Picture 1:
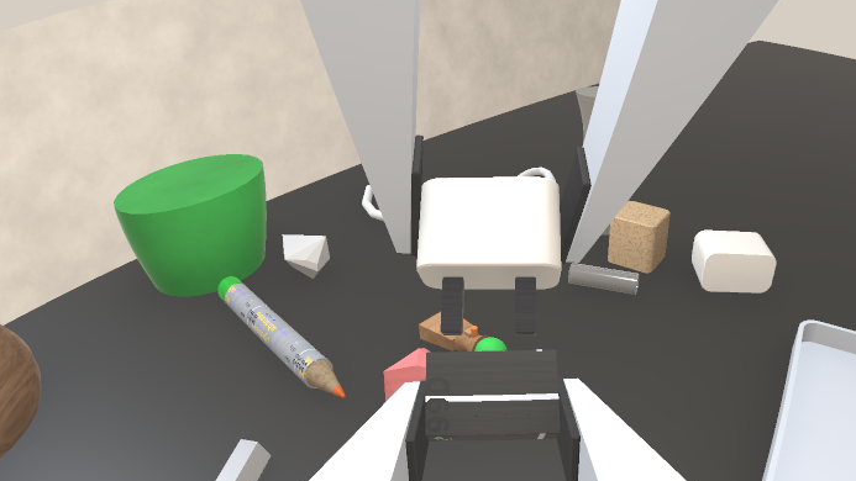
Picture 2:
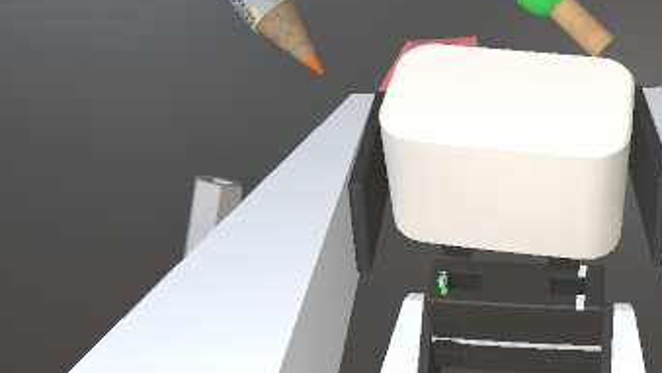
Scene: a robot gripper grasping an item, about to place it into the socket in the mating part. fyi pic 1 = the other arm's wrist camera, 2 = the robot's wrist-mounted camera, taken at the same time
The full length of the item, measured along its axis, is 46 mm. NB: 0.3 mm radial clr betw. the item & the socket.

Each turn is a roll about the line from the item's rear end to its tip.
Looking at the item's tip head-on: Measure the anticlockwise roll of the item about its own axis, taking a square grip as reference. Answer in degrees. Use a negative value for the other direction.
9
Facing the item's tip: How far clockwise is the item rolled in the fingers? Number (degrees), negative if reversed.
-9
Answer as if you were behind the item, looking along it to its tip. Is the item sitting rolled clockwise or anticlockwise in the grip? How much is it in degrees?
clockwise, 9°
